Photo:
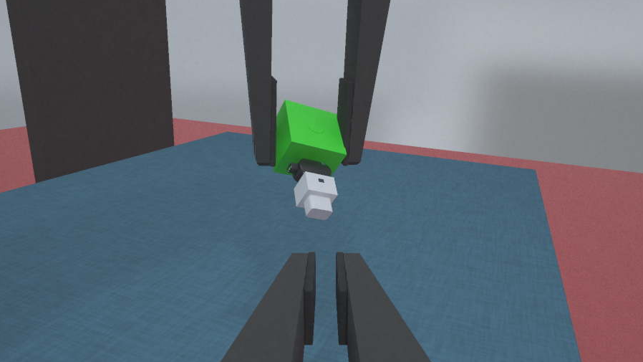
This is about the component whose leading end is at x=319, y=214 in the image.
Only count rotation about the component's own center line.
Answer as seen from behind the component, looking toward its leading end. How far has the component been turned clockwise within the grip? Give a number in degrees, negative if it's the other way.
-18
